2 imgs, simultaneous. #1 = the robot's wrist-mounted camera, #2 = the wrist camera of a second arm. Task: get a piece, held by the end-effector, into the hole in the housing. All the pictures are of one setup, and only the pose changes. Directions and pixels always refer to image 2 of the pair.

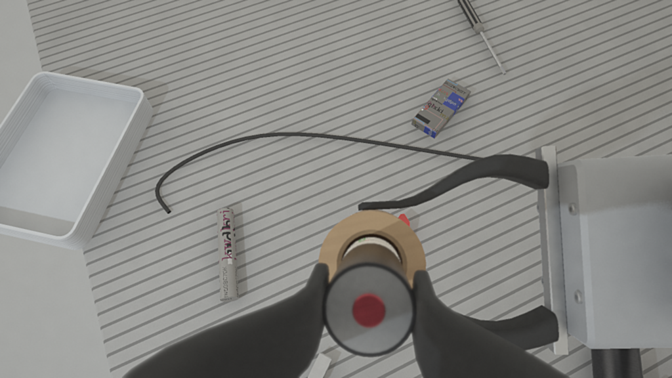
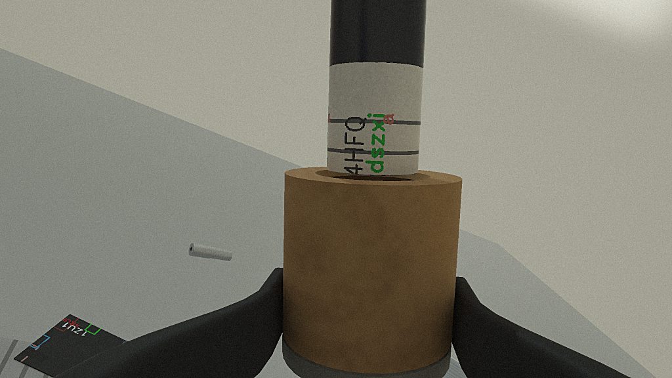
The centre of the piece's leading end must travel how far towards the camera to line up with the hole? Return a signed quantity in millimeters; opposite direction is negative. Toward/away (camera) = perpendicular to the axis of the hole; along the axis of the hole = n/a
0

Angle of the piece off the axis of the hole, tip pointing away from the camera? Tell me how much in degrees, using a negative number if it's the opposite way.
0.1
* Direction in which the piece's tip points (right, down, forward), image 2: [-0.03, 0.99, 0.14]

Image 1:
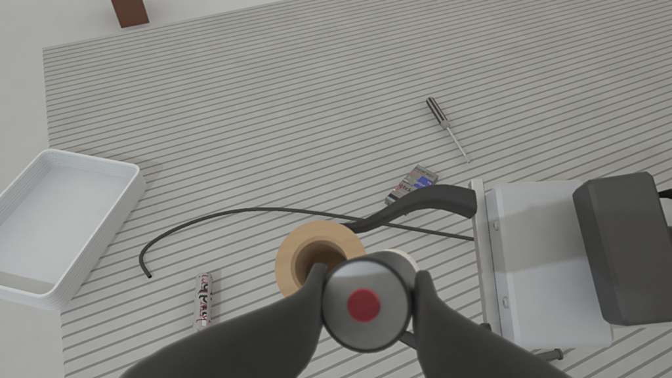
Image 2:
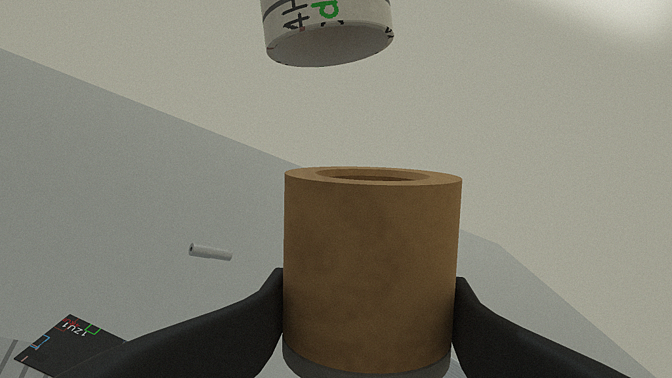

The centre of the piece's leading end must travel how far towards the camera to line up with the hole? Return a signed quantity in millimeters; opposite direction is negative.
-28

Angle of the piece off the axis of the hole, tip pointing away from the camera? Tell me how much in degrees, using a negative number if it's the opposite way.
-8.9
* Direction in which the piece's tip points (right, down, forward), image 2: [0.12, 0.99, -0.03]
